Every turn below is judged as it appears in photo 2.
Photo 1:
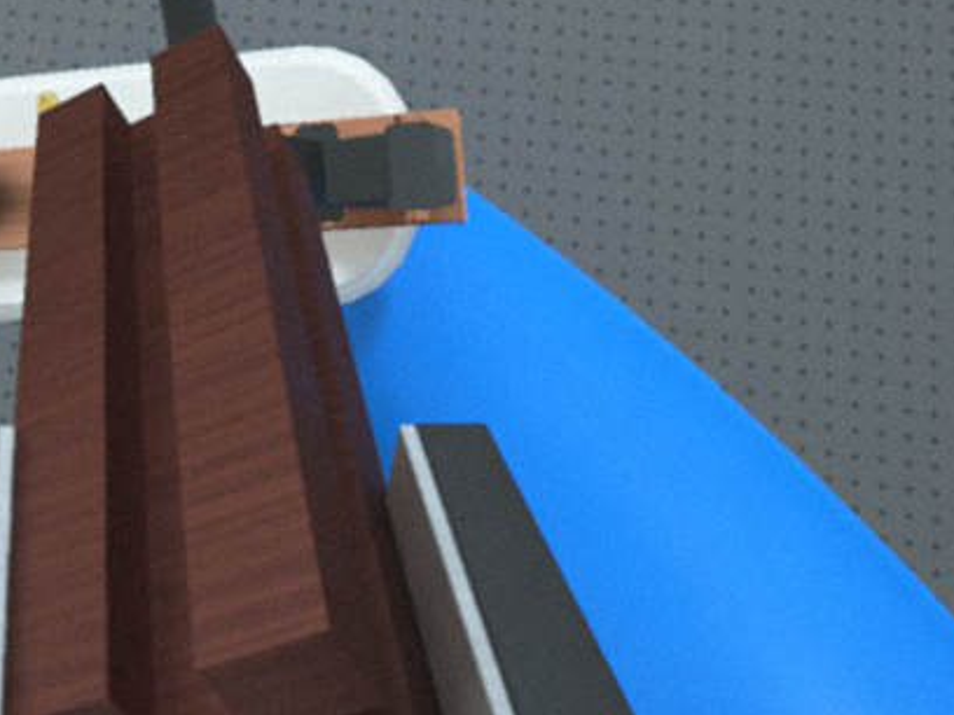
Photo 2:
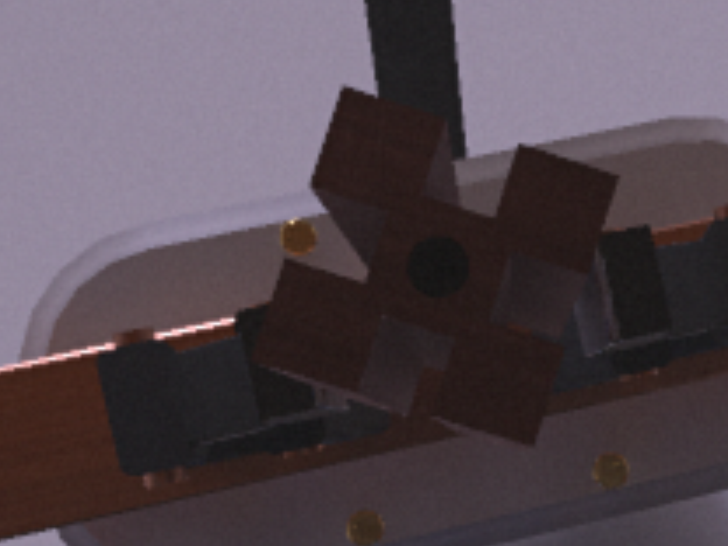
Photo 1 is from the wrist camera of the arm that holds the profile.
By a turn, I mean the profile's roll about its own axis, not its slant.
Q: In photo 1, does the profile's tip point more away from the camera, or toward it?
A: away
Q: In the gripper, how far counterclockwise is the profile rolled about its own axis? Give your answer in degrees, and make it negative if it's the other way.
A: -30
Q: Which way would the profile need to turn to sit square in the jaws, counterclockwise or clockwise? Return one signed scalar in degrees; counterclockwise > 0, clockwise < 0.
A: 30
